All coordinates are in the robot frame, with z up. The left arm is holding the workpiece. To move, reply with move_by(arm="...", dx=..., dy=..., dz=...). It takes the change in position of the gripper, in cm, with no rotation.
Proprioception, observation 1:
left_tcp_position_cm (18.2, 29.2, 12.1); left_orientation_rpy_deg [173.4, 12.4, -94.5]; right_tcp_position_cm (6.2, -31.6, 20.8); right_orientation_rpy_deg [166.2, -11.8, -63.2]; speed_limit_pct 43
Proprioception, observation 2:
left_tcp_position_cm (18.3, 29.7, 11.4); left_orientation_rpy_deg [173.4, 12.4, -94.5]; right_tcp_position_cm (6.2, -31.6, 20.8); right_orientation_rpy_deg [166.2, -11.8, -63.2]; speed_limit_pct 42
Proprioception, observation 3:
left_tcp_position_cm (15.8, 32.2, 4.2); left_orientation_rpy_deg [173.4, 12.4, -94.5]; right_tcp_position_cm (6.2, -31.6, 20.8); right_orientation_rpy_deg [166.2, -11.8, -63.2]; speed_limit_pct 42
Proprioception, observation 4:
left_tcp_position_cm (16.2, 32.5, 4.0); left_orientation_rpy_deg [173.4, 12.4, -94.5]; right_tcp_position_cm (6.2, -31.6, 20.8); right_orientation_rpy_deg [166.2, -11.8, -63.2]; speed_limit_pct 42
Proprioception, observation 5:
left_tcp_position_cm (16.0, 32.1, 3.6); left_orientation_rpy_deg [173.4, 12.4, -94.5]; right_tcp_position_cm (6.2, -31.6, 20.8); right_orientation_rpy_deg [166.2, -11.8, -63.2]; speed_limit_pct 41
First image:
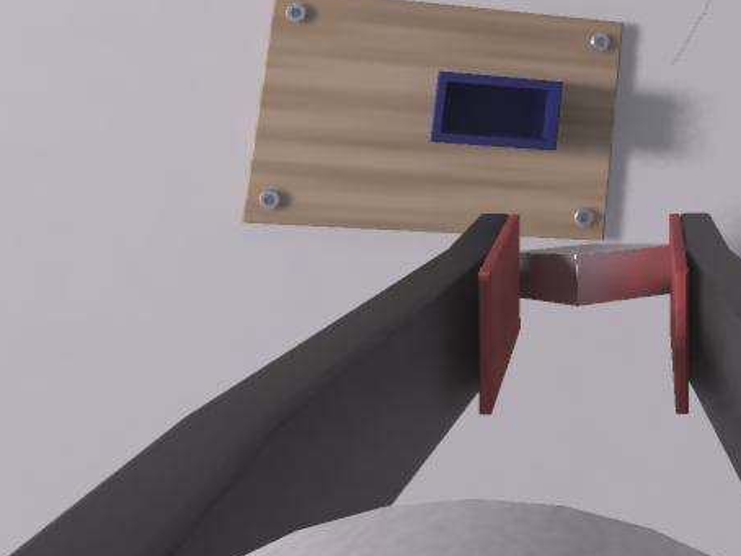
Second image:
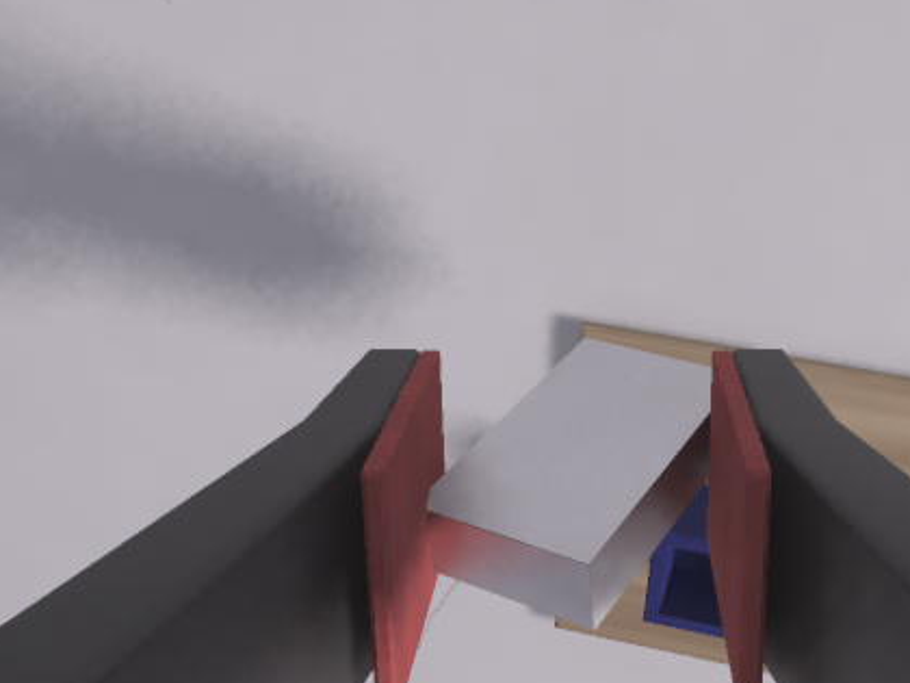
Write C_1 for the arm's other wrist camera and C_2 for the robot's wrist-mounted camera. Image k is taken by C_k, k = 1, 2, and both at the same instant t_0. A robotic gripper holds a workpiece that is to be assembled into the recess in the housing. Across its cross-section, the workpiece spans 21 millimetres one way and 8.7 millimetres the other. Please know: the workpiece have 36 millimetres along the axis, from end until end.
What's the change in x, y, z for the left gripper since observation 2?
(-2.3, 2.4, -7.8)
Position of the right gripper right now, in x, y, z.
(6.2, -31.6, 20.8)
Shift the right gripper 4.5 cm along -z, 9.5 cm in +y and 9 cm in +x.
move_by(arm="right", dx=9.0, dy=9.5, dz=-4.5)
